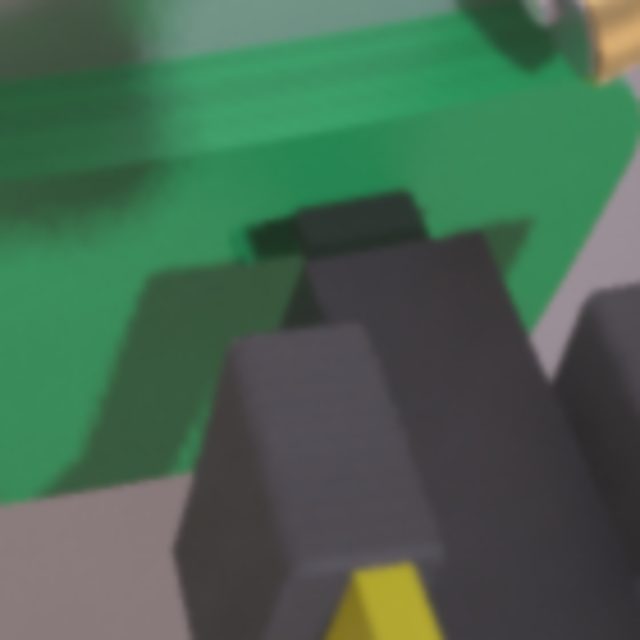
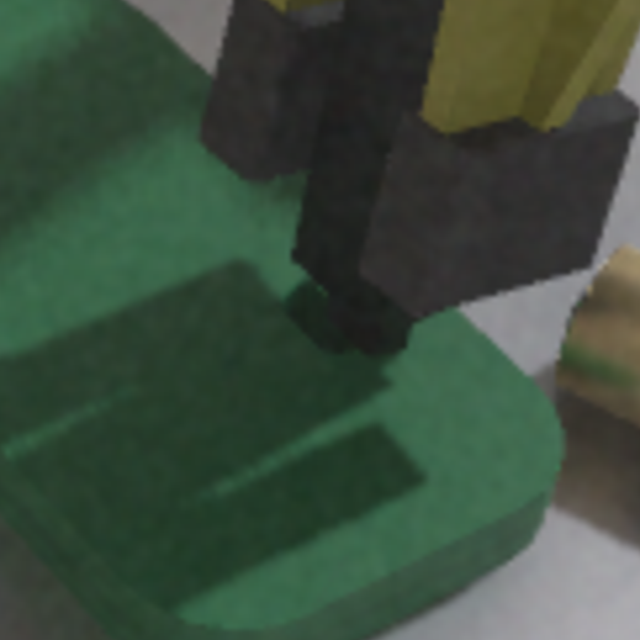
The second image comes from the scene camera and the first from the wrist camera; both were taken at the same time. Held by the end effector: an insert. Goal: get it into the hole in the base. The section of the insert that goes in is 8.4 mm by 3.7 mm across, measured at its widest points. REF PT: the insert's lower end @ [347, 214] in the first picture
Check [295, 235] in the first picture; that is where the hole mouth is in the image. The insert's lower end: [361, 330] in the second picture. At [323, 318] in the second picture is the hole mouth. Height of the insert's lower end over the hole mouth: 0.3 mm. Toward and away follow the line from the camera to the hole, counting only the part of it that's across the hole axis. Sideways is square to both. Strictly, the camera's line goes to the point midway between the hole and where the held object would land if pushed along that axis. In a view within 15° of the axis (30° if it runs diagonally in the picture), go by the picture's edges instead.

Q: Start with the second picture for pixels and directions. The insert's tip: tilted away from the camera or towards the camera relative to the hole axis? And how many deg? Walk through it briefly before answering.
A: If it were straight, the insert would be seen about 45° from end-on
It's seen about 47° from end-on
Its tail end leans 47 - 45 = 2° away from the camera, so its tip points towards the camera
So: 2° towards
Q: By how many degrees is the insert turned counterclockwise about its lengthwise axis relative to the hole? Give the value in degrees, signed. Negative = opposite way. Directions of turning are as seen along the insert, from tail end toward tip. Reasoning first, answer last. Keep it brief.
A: Across its tip, its midline runs from [332, 303] to [391, 358]
Matched to the hole, that would run from [332, 303] to [391, 358]
So it's rolled about 0°
So: 0
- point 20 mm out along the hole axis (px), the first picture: [394, 496]
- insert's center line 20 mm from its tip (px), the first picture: [447, 471]
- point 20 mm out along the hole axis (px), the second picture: [358, 158]
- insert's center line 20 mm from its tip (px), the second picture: [399, 164]
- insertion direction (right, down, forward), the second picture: [-0.03, 0.73, 0.69]
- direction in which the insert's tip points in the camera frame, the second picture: [-0.04, 0.75, 0.66]
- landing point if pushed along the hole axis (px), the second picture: [361, 332]
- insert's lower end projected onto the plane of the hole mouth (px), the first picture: [345, 210]
